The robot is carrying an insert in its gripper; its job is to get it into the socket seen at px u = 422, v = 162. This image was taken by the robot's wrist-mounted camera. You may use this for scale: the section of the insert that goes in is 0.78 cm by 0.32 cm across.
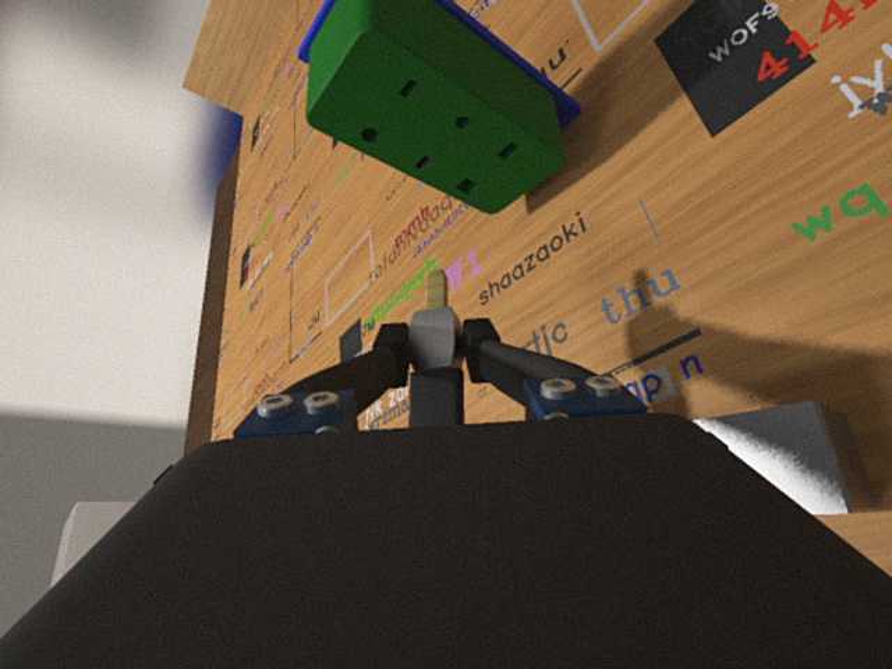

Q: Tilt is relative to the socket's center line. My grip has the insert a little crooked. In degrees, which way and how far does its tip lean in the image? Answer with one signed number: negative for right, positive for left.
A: -3.3°

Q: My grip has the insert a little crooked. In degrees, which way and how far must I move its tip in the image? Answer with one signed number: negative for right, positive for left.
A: 3.3°

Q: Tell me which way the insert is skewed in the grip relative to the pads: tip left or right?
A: Right

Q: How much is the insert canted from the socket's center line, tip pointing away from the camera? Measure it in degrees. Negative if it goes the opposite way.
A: -1.2

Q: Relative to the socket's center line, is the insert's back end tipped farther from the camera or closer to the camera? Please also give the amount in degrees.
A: Farther, 1.2°

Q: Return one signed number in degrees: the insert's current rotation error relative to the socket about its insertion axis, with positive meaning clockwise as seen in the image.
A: 32.9

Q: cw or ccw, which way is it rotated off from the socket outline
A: cw

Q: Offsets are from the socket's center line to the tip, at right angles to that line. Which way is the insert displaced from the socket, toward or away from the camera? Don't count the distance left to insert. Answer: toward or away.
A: toward

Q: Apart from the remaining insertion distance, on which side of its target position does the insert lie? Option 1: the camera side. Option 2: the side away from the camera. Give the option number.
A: 1

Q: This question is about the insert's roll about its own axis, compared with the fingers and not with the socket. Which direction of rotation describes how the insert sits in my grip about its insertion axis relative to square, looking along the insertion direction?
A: Counterclockwise
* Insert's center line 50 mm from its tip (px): (436, 405)
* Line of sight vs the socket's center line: 46.8°
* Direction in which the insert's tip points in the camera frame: [0.00, -0.93, 0.38]
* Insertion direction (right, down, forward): [-0.06, -0.92, 0.40]

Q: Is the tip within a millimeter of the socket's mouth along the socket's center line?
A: No
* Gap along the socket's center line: 60.0 mm
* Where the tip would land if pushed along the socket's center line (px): (429, 145)
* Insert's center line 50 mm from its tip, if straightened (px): (445, 404)
